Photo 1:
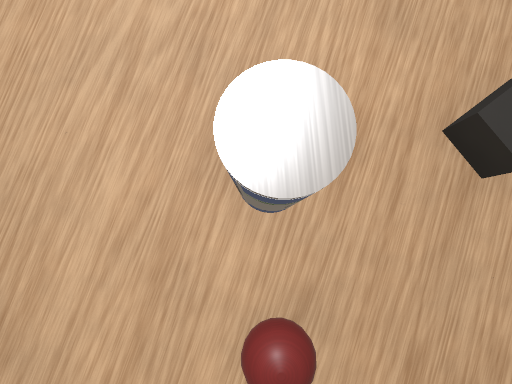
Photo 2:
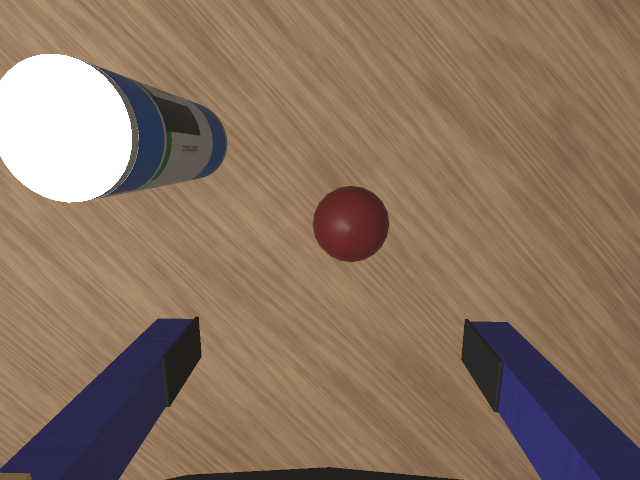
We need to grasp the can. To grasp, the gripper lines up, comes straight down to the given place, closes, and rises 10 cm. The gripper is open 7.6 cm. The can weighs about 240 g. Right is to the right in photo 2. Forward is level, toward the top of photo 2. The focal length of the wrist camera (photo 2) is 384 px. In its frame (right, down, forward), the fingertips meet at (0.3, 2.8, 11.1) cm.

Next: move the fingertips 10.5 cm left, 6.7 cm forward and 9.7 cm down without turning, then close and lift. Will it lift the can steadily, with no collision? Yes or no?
Yes

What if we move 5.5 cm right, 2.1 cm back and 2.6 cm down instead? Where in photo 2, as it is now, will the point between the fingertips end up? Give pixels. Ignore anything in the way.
(480, 358)

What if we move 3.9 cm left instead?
(195, 336)

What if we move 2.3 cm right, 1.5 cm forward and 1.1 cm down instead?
(405, 276)
